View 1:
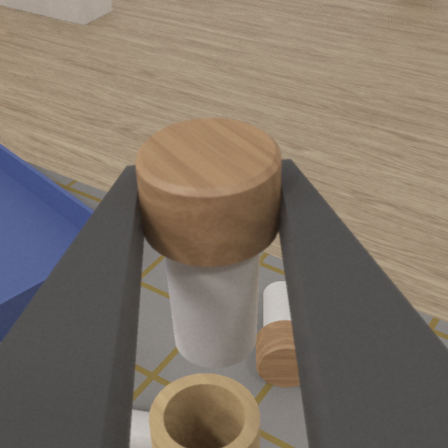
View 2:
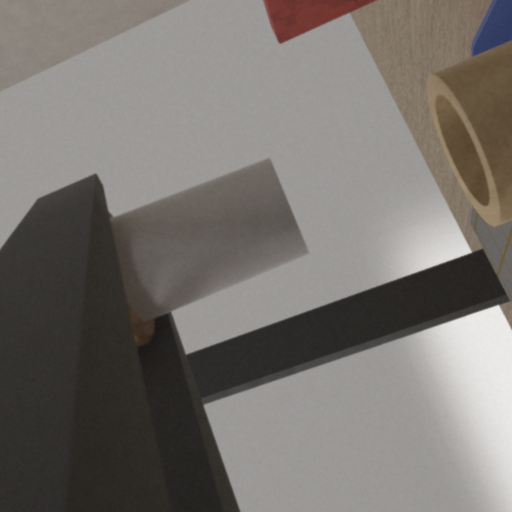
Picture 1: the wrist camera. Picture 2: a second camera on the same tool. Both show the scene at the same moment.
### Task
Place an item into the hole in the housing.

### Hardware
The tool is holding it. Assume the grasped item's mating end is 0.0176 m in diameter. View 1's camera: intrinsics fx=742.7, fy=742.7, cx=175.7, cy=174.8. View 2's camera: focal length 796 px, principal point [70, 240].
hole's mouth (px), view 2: [461, 150]
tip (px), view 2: [289, 205]
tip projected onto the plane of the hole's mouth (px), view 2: [461, 137]
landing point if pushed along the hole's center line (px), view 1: [219, 422]
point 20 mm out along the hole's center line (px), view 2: [331, 201]
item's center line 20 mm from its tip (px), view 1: [212, 259]
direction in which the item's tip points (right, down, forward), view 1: [0.06, 0.84, 0.55]
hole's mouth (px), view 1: [204, 416]
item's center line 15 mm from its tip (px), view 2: [199, 241]
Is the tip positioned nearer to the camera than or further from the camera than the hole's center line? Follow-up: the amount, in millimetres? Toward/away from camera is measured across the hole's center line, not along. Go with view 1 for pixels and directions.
nearer, 1.8 mm
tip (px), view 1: [215, 337]
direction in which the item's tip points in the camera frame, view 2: [0.89, -0.37, -0.26]
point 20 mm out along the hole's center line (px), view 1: [200, 352]
